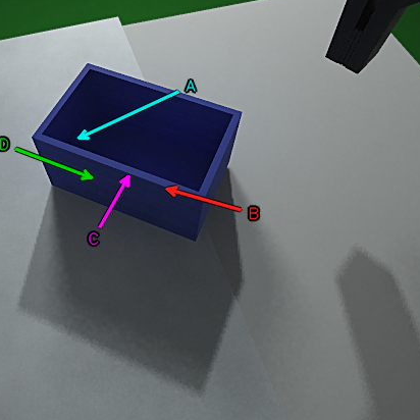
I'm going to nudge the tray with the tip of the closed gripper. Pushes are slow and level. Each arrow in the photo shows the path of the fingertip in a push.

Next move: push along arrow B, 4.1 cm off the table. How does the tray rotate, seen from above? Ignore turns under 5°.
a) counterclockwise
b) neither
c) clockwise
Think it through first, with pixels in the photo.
The push goes from (240, 209) to (167, 189).
In the photo, it goes mostly left.
The center of mass is at (140, 155). Projected to the push's height, it's at (139, 135).
The push's line passes below the center of mass.
Pushing left, below the center of mass, turns it clockwise.
Answer: c
